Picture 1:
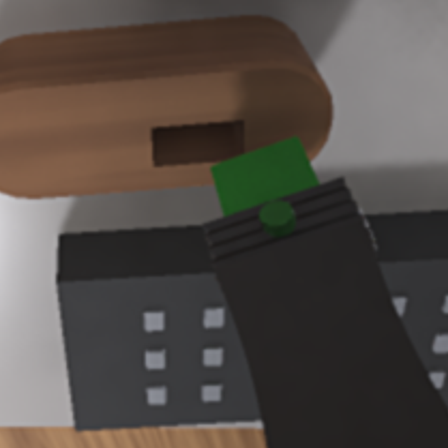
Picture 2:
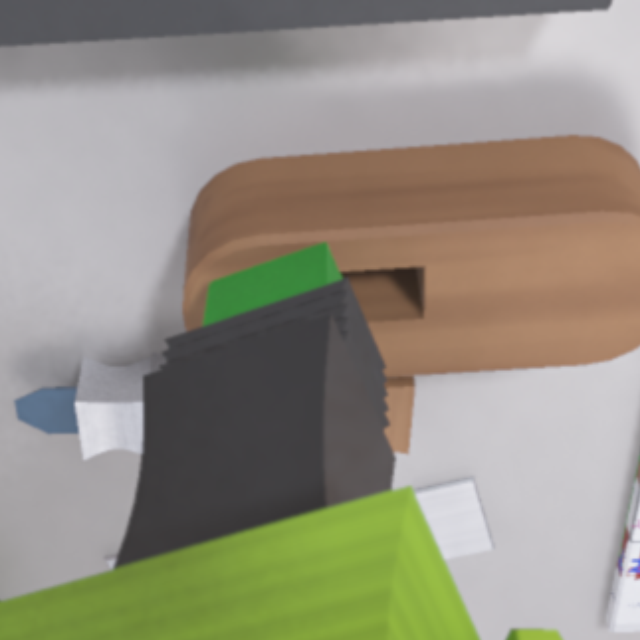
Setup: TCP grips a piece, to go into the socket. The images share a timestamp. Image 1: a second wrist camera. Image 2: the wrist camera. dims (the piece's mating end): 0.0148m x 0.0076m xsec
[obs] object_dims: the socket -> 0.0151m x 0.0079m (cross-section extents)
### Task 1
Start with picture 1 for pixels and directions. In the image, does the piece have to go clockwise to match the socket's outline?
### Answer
Yes.

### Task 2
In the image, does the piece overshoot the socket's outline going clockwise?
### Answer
No.

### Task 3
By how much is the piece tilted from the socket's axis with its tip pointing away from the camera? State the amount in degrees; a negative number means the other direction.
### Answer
-5.5

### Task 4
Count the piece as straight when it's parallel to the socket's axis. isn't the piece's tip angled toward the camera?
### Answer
yes

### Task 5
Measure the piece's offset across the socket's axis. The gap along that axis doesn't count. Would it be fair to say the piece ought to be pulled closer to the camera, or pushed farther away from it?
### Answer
pulled

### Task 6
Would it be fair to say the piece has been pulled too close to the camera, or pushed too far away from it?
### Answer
pushed

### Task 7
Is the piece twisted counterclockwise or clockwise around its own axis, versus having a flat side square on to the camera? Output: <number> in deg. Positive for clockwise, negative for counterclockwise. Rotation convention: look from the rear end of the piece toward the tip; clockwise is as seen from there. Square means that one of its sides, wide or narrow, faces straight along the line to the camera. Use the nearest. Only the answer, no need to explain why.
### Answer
-0.5

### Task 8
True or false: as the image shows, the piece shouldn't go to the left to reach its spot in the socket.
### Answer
False

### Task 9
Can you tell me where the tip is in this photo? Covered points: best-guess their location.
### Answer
(259, 166)

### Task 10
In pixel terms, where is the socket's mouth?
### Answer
(197, 144)

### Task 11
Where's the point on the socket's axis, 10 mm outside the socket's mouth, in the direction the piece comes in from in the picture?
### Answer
(206, 179)

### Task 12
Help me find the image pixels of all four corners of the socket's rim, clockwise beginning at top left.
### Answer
(150, 127), (244, 119), (243, 160), (153, 167)

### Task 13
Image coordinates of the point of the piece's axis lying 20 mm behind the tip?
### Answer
(292, 256)

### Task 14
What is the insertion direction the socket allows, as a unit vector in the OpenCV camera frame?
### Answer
[-0.02, -0.53, 0.85]

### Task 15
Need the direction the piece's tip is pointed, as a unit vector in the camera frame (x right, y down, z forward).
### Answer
[-0.06, -0.60, 0.80]

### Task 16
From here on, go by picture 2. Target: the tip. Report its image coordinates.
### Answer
(279, 286)

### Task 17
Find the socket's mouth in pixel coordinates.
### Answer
(361, 297)

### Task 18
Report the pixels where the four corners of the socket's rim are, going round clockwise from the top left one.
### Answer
(297, 274), (424, 265), (424, 318), (301, 326)

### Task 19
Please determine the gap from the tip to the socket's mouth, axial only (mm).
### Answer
2

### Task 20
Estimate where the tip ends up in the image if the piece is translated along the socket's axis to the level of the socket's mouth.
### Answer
(279, 275)

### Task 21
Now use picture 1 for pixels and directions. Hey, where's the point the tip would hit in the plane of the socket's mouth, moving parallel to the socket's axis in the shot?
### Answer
(256, 159)

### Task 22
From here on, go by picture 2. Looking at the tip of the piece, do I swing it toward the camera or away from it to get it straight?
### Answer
Toward

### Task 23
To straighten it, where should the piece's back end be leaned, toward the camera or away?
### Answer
It should be leaned away from the camera.

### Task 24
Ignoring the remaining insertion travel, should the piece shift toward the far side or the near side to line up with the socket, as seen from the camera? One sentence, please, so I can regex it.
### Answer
It should shift toward the far side.

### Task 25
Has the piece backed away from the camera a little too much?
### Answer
No
